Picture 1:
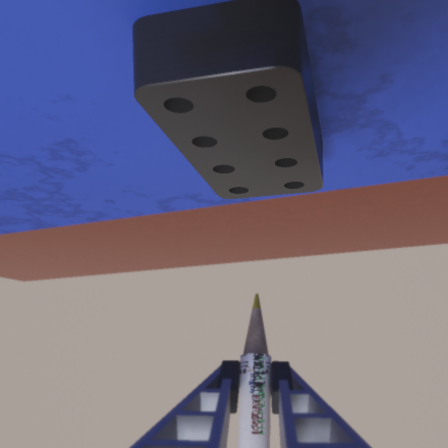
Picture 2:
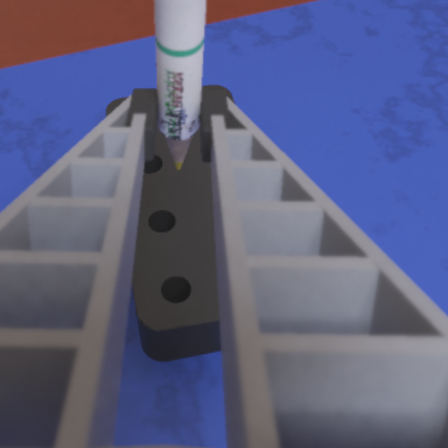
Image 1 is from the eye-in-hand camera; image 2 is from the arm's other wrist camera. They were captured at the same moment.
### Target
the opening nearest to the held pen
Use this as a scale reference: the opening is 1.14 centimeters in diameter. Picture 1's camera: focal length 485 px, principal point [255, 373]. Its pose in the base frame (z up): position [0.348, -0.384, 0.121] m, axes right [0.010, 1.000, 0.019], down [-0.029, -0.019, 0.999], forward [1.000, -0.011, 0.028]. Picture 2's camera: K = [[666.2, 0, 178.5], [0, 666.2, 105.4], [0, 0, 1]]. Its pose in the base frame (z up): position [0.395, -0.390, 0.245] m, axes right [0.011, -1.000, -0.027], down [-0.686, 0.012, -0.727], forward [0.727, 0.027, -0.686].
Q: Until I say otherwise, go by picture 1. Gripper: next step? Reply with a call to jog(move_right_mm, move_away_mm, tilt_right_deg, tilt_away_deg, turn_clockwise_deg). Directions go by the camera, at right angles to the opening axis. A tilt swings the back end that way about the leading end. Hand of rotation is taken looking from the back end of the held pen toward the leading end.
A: jog(2.9, 4.6, 2, 10, 0)
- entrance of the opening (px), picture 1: [261, 94]
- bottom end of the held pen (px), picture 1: [256, 294]
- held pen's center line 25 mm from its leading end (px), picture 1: [255, 362]
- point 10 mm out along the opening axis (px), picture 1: [261, 122]
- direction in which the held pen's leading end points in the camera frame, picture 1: [0.02, -0.99, 0.14]
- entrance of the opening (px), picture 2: [176, 289]
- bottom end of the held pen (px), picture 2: [178, 168]
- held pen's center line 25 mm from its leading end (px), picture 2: [178, 118]
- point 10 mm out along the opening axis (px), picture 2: [175, 274]
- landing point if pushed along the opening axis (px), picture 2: [183, 300]
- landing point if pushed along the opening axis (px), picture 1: [252, 87]

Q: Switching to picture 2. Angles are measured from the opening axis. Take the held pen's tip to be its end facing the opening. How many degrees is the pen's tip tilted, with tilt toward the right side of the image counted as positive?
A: -2°

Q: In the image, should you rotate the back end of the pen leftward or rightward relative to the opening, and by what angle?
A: Leftward, 2°

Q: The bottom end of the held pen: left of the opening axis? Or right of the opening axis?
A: right

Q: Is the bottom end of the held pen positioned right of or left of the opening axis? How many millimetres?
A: 2.7 mm right
